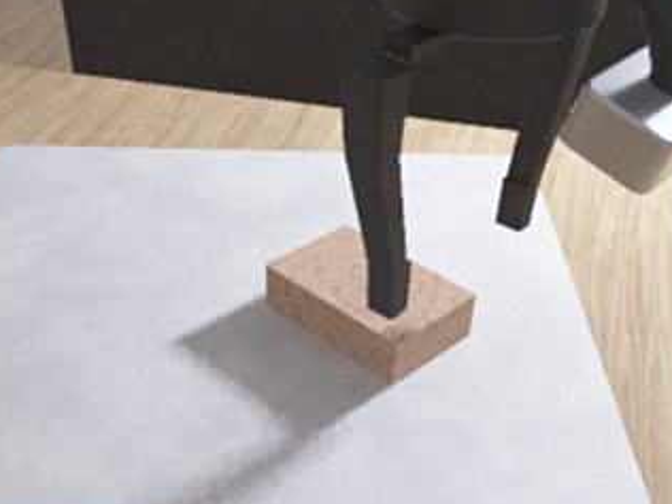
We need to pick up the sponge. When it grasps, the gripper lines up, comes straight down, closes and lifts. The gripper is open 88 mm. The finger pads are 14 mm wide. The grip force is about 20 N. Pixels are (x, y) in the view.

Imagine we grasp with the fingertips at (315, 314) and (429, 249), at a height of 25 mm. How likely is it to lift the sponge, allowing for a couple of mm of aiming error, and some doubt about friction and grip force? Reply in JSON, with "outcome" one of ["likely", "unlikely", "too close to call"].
{"outcome": "too close to call"}
